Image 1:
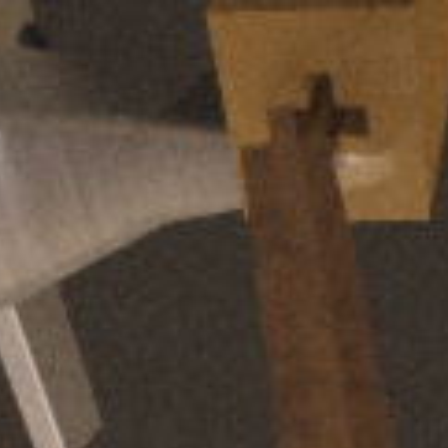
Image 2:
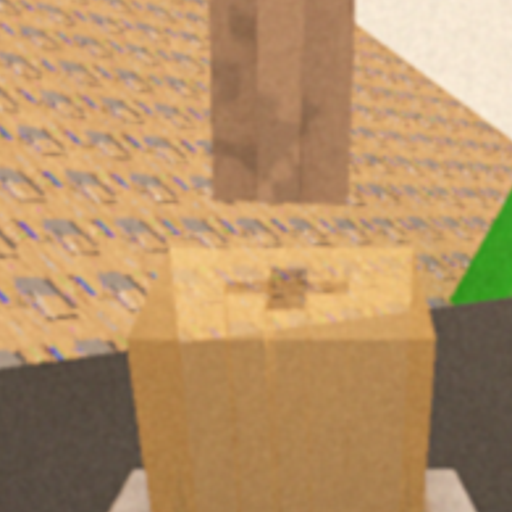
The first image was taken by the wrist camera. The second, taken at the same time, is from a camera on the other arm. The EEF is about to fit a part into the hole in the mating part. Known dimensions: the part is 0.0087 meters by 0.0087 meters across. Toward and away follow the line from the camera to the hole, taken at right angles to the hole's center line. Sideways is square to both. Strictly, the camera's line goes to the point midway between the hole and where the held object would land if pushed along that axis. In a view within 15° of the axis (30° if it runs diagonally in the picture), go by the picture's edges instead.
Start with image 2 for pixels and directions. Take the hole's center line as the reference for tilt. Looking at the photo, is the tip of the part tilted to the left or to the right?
To the left.
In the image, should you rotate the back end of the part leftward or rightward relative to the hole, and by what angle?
Leftward, 3°
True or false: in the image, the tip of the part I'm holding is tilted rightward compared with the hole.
False
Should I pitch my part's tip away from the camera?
Yes.
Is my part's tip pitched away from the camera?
No.
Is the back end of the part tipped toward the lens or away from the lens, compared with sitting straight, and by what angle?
Away from the lens, 13°
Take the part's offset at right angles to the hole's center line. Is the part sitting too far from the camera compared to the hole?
No
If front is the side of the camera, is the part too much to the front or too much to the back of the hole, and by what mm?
Too much to the front, 2.7 mm.
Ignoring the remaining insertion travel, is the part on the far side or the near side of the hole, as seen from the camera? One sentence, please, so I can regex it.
It is on the near side.
